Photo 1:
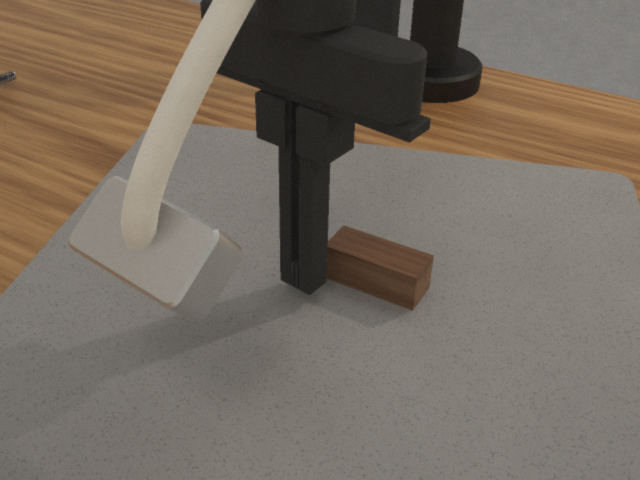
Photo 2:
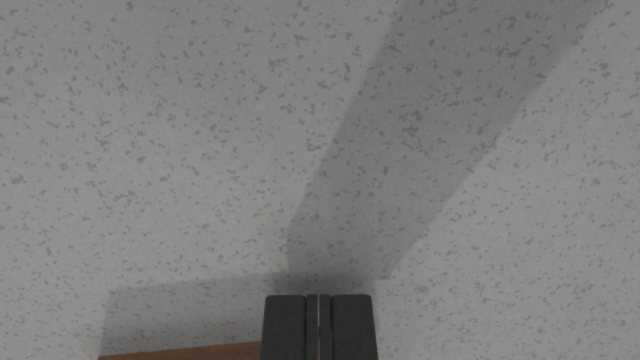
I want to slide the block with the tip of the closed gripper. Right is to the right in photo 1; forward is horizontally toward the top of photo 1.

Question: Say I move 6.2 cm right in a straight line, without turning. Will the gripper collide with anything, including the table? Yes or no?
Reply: Yes
